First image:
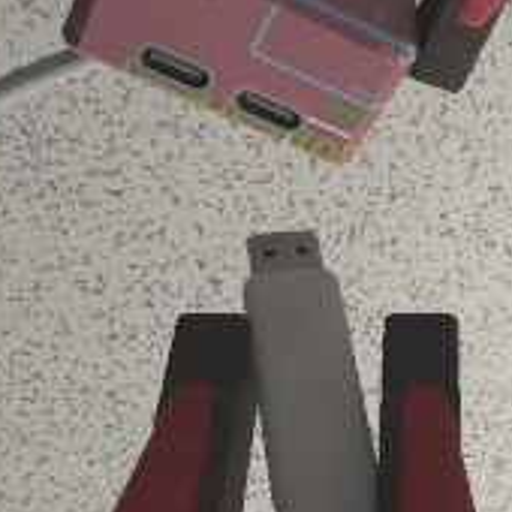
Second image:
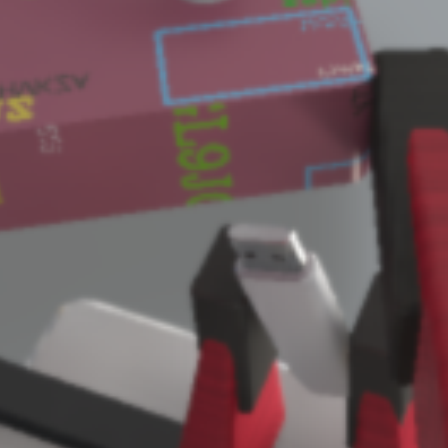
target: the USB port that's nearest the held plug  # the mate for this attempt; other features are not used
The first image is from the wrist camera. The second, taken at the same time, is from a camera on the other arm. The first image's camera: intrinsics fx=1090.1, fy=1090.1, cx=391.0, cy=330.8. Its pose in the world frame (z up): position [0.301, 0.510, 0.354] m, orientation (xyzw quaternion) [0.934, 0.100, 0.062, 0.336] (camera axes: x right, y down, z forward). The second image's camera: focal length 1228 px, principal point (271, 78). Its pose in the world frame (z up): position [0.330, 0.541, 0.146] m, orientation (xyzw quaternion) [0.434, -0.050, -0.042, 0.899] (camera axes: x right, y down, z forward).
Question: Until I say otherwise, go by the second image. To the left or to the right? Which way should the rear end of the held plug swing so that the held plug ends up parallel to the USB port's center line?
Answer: Left
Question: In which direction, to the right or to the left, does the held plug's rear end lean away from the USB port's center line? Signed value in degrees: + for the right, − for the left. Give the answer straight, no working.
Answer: 14
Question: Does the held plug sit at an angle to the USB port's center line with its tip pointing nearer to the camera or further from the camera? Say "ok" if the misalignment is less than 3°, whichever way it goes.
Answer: ok
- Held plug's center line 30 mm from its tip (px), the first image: (321, 463)
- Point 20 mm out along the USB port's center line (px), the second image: (226, 206)
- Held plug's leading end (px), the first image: (281, 237)
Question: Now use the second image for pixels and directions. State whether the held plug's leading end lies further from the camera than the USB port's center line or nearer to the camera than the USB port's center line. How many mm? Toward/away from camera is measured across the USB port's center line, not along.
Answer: Nearer, 1.2 mm
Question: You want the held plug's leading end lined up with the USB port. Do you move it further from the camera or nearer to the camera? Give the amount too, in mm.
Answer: Further, 1.2 mm
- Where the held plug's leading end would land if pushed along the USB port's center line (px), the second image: (251, 95)
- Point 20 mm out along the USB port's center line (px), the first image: (251, 211)
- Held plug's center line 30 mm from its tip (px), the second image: (319, 352)
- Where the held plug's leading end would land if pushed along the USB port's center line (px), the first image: (299, 114)
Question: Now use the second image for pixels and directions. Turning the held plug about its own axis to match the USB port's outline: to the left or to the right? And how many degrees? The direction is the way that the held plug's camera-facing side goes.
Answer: Right, 24°
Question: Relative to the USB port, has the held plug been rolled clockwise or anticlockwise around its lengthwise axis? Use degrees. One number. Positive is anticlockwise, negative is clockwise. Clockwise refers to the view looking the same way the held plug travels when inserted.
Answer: 24
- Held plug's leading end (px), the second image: (259, 232)
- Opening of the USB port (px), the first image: (269, 111)
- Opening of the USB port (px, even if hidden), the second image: (216, 90)
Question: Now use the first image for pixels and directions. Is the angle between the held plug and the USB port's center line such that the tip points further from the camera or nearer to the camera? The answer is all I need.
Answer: Nearer
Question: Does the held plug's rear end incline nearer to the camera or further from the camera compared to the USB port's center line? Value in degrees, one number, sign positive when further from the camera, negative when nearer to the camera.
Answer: 5
